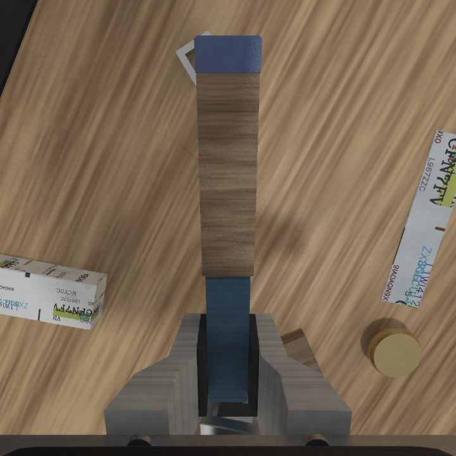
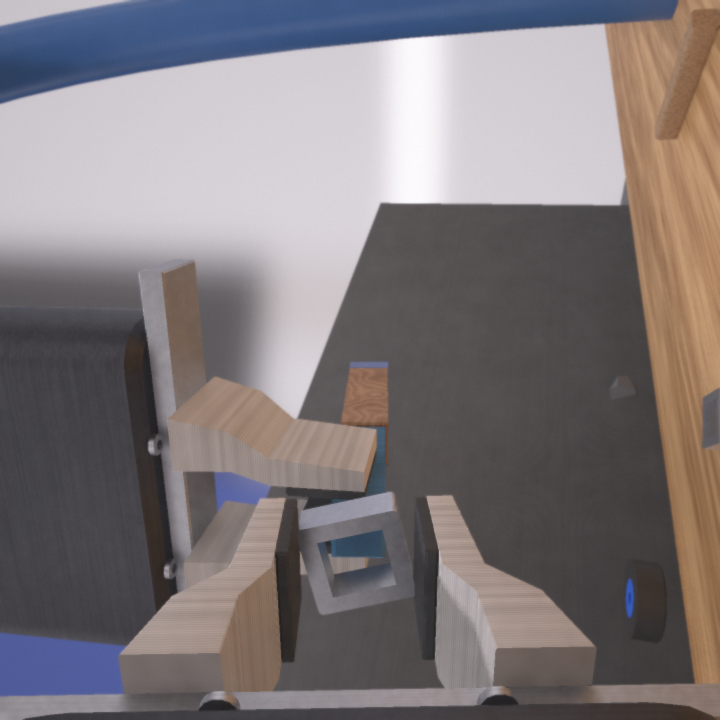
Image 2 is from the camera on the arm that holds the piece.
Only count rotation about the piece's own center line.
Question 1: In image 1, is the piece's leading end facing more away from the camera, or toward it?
toward

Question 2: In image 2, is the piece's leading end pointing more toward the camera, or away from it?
away

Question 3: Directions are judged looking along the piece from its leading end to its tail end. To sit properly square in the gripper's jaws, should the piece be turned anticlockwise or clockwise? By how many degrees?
12.5 deg anticlockwise
